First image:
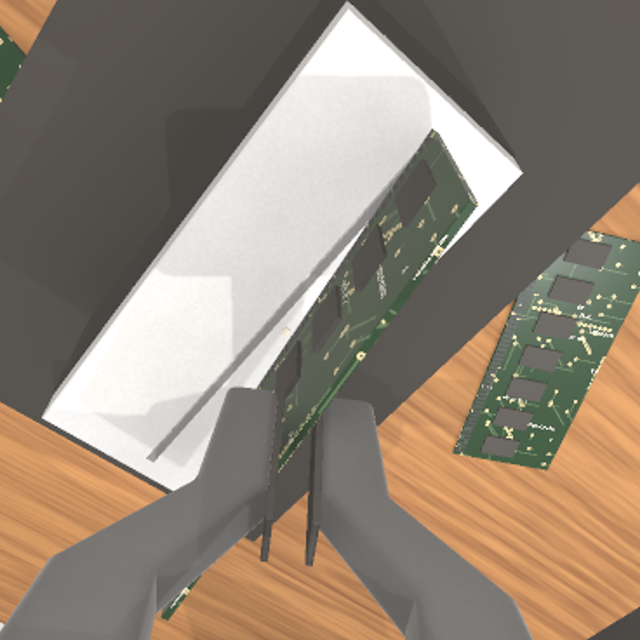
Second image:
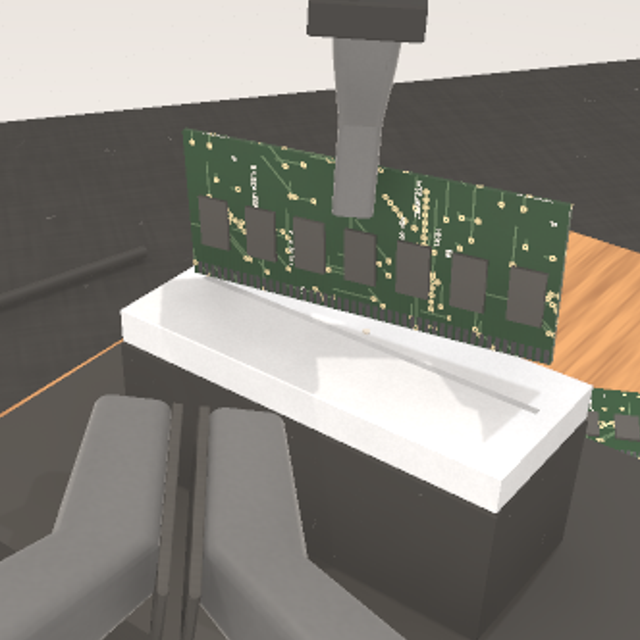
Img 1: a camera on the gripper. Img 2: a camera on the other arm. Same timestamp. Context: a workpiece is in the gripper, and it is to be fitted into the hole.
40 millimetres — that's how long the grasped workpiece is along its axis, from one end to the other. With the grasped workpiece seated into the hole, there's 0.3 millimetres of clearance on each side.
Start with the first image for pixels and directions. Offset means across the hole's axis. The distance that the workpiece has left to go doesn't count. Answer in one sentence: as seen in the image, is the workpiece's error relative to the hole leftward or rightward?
Its error is rightward.
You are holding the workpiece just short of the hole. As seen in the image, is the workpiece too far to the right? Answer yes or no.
Yes
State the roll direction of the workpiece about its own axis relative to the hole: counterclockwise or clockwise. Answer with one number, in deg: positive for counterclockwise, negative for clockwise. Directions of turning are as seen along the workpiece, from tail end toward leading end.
+7.1
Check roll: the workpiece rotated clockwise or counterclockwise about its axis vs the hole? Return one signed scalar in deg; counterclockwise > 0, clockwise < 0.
+7.1
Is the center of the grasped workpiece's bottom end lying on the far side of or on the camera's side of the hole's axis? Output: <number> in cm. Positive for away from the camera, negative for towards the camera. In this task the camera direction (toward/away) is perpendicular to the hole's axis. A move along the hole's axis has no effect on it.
+0.04
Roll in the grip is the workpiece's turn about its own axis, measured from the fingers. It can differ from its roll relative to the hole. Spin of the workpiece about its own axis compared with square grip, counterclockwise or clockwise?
clockwise
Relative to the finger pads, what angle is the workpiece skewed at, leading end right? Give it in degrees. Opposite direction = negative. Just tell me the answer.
-1.3
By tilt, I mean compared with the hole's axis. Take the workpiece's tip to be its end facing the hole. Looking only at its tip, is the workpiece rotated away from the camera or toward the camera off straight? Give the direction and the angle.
Away from the camera, 2.5°
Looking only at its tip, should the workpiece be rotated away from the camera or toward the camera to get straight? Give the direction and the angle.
Toward the camera, 2.5°
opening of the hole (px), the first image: (272, 322)
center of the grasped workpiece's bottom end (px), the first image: (296, 335)
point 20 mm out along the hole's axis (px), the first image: (266, 372)
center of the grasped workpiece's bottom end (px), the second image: (360, 314)
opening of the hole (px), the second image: (357, 338)
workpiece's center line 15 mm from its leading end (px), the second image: (361, 261)
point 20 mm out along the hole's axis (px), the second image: (361, 268)
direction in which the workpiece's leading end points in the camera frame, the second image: [0.05, 0.80, 0.60]
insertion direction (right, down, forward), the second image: [0.01, 0.79, 0.62]
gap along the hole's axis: 0.38 cm
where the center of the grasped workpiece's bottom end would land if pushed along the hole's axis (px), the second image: (359, 327)
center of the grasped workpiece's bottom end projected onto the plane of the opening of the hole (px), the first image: (296, 326)
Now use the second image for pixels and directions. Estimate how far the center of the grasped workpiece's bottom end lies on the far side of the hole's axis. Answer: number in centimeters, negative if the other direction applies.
+0.53
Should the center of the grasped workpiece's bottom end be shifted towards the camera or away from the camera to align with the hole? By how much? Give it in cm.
0.53 cm towards
